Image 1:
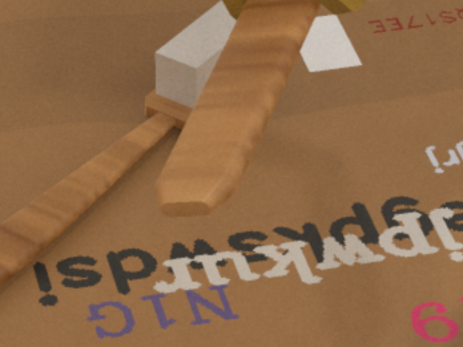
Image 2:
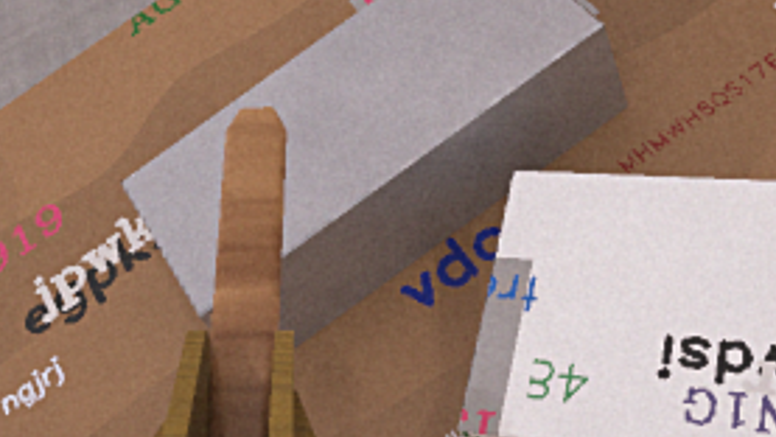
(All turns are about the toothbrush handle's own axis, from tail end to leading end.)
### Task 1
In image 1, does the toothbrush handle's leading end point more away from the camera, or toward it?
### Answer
Toward

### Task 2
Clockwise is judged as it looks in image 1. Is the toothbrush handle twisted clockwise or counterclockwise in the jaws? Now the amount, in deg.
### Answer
6 deg clockwise
